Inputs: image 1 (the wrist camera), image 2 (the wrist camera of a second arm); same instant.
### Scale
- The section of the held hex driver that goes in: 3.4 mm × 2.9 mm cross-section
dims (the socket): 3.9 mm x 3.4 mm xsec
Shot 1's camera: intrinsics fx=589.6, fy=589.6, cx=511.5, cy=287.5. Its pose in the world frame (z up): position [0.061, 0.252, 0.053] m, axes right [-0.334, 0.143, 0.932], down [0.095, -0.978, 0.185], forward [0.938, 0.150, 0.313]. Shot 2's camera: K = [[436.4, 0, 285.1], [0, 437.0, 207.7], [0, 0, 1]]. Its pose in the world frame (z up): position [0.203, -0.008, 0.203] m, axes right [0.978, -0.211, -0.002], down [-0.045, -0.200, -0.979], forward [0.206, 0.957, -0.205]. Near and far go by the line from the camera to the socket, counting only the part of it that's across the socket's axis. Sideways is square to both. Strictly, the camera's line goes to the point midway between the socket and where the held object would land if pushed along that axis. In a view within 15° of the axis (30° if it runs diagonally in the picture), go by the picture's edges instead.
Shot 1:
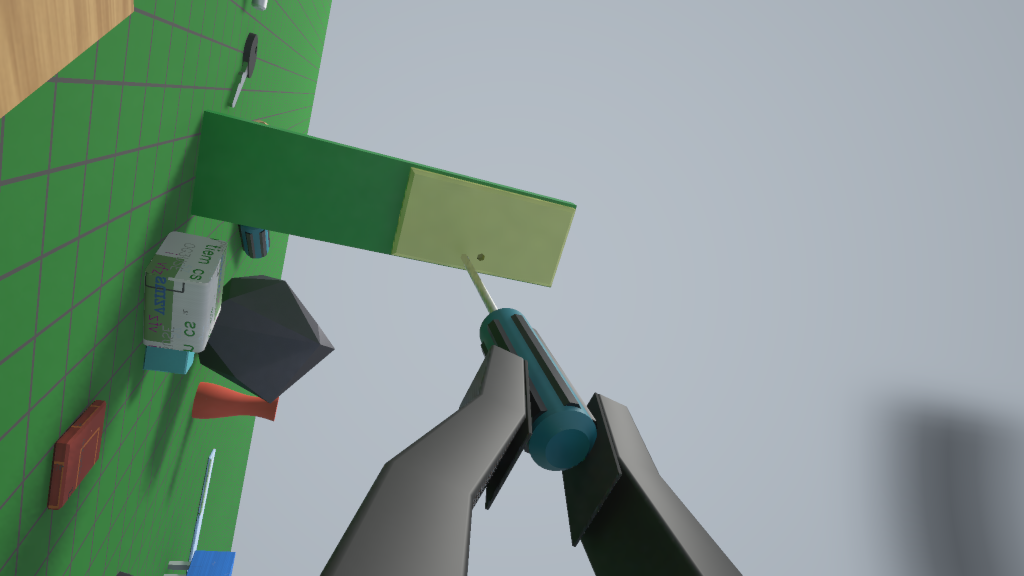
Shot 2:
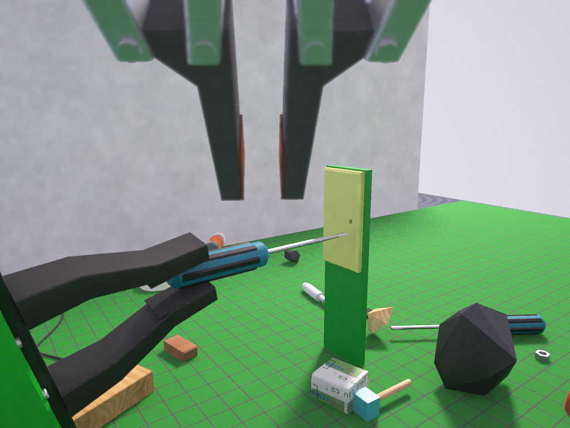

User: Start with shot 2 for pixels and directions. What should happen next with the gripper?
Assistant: Turn the held hex driver 11° counterclockwise, as seen from its rear end. Shift the held hex driver 8 mm up in the image and 3 mm toward the camera. Then guide it straight in.
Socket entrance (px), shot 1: [480, 257]
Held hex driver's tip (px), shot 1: [464, 256]
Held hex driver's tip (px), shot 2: [346, 233]
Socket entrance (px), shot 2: [350, 221]
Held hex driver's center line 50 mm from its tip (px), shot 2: [297, 245]
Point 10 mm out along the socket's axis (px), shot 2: [341, 223]
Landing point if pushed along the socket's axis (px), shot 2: [350, 232]
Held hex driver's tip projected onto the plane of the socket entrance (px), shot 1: [462, 253]
